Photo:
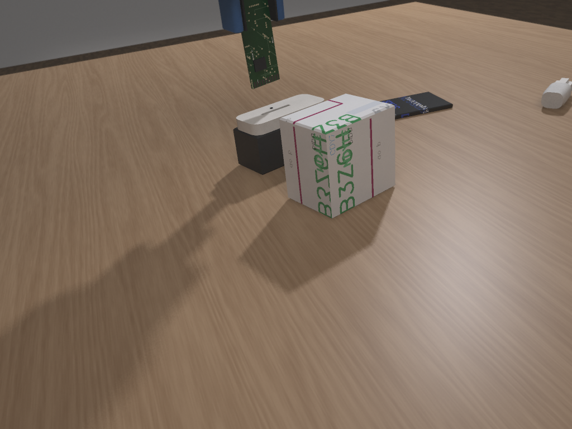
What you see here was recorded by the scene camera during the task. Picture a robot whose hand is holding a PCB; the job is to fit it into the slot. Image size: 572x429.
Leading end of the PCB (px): (265, 84)
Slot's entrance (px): (275, 109)
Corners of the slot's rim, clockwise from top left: (260, 114), (287, 104), (290, 105), (262, 115)
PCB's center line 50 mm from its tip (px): (251, 1)
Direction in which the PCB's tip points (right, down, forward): [0.15, 0.85, 0.51]
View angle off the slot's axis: 72 degrees
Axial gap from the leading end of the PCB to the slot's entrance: 15.4 mm
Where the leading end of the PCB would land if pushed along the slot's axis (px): (268, 107)
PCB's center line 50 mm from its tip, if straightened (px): (255, 0)
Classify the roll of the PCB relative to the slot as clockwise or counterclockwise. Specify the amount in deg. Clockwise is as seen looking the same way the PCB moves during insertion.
Clockwise, 2 degrees
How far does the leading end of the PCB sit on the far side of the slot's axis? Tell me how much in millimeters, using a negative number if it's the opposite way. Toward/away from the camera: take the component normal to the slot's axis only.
+6.3
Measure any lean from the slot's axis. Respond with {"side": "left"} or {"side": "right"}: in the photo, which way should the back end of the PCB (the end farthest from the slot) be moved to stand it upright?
{"side": "right"}
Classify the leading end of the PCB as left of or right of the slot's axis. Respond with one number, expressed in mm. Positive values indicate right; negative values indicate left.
-4.2
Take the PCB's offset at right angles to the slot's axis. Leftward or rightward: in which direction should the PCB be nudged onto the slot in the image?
Rightward
